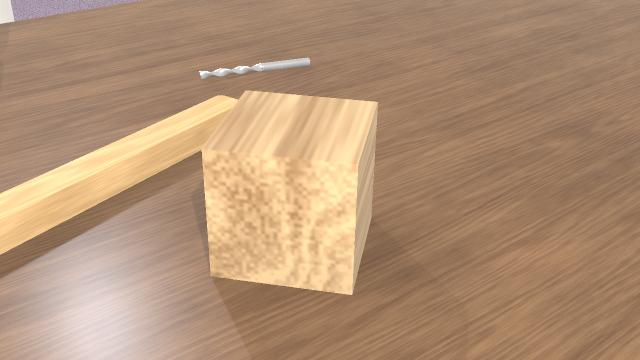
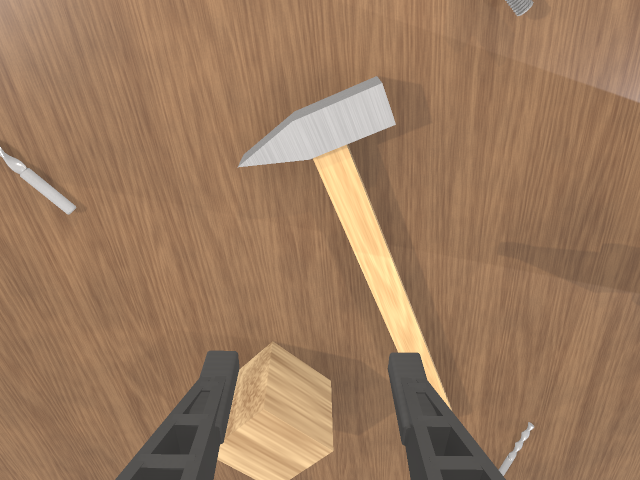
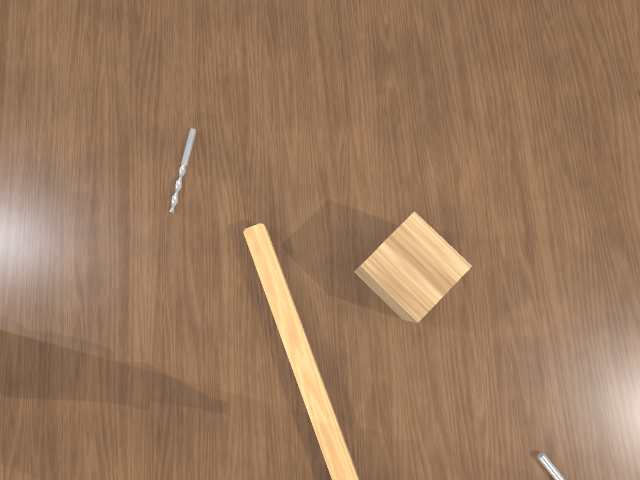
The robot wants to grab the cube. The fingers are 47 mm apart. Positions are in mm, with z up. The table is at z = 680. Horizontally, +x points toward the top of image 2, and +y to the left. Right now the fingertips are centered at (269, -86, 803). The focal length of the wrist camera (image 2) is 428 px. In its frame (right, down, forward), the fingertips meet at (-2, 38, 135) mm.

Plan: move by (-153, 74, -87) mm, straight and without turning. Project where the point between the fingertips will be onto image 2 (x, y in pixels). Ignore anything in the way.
(205, 433)

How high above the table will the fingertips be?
37 mm

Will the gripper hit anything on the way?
Yes
